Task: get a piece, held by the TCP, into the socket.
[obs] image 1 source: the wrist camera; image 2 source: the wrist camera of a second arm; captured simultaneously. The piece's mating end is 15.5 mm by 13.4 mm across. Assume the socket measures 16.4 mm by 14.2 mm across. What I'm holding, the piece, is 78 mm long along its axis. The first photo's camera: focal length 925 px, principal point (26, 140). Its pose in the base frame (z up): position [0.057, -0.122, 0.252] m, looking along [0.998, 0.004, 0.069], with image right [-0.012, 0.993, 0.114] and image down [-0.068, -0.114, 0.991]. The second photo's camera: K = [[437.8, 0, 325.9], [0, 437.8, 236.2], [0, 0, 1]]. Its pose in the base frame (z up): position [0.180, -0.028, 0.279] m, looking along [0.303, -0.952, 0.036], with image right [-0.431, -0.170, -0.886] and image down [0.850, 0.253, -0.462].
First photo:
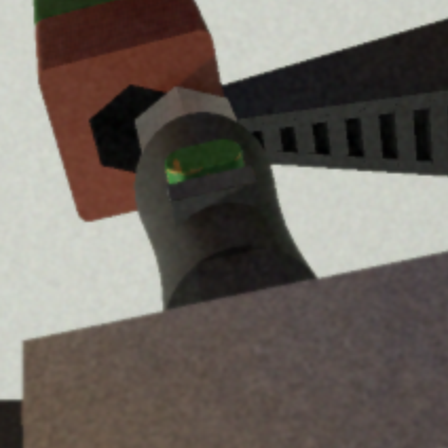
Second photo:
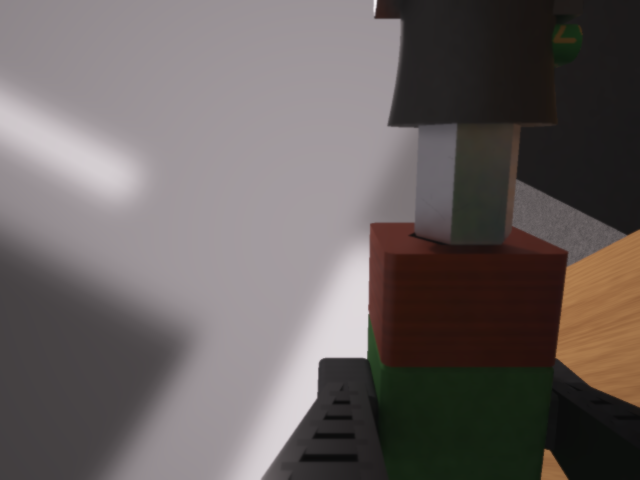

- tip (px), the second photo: (462, 235)
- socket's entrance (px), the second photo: (454, 235)
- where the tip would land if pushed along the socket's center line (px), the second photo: (462, 243)
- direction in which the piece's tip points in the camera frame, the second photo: [0.00, 0.98, 0.20]
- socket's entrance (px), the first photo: (141, 131)
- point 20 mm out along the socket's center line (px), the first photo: (161, 209)
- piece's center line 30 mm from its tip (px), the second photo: (475, 34)
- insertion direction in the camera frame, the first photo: [-0.02, -0.51, 0.86]
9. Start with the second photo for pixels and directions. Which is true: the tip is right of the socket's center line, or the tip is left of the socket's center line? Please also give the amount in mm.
right, 1.3 mm
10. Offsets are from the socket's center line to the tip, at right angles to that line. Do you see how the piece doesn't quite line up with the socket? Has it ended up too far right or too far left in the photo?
It's ended up too far right.
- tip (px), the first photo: (185, 129)
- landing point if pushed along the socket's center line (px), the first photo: (183, 125)
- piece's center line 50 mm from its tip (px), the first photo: (262, 380)
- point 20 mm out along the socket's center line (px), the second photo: (462, 116)
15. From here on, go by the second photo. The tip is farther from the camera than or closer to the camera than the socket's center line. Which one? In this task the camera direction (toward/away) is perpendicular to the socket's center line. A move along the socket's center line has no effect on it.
closer
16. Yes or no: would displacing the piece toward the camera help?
No
